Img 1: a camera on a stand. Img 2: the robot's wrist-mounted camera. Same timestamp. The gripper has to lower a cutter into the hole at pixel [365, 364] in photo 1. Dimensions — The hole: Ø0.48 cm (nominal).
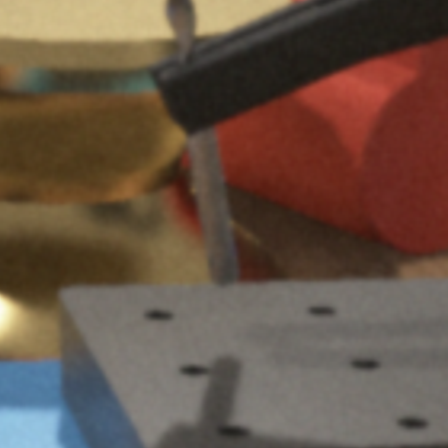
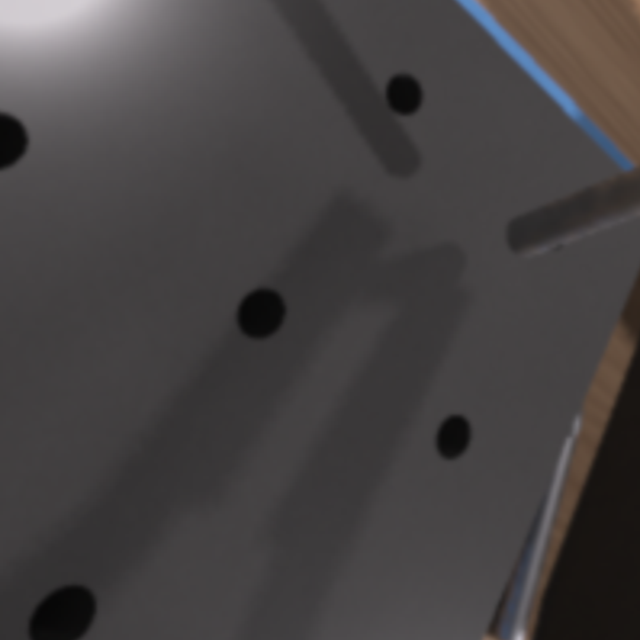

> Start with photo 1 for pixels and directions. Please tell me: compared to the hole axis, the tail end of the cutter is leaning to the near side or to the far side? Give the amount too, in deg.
near side, 11°

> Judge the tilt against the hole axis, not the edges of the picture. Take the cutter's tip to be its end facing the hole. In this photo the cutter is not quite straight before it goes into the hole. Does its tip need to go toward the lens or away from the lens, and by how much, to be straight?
Toward the lens, 11°

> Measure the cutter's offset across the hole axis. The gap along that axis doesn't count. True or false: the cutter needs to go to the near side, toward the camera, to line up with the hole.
True

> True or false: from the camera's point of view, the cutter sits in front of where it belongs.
False

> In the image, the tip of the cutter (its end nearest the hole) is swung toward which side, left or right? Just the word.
right
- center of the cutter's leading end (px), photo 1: (225, 280)
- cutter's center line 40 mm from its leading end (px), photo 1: (186, 46)
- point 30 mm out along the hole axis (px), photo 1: (371, 181)
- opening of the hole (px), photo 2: (261, 313)
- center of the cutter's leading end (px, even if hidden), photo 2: (519, 238)
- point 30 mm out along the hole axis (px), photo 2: (460, 324)
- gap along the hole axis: 9 mm
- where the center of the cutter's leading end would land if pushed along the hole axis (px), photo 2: (466, 239)
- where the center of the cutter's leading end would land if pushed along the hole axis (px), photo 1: (225, 335)

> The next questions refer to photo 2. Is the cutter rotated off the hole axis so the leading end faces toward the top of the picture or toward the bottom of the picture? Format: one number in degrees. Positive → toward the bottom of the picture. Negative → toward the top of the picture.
14

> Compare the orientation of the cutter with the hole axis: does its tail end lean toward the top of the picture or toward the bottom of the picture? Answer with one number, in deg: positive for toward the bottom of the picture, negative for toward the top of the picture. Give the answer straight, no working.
-14
